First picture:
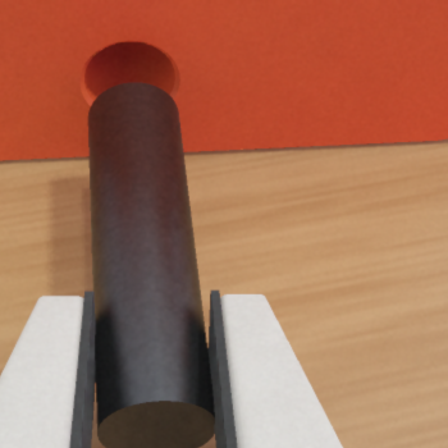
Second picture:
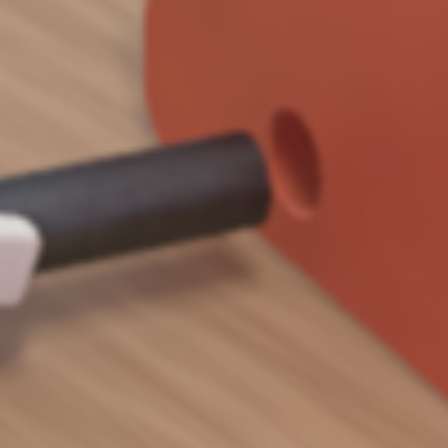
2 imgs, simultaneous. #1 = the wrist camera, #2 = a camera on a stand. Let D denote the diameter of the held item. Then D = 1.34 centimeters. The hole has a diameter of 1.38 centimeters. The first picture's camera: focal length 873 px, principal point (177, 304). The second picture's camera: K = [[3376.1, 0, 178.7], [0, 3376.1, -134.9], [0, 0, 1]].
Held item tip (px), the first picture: (133, 118)
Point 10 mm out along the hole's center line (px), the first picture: (133, 127)
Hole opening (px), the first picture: (130, 82)

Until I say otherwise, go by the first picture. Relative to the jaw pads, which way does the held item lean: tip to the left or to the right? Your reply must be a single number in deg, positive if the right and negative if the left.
-3
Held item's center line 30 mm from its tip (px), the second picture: (46, 220)
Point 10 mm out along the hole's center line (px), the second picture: (228, 175)
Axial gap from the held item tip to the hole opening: 7.0 mm

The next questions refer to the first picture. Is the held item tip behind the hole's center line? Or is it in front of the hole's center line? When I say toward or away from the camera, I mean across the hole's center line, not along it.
Behind
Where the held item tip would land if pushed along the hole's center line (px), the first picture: (131, 87)
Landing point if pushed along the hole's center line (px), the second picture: (293, 169)
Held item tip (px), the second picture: (248, 178)
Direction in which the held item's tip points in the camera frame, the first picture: [-0.08, -0.80, 0.59]
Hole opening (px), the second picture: (293, 162)

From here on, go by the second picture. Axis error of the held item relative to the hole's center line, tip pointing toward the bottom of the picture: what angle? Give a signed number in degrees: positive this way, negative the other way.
0

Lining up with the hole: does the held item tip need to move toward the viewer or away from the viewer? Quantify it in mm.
Toward, 0.4 mm

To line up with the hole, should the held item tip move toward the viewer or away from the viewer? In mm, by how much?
Toward, 0.4 mm
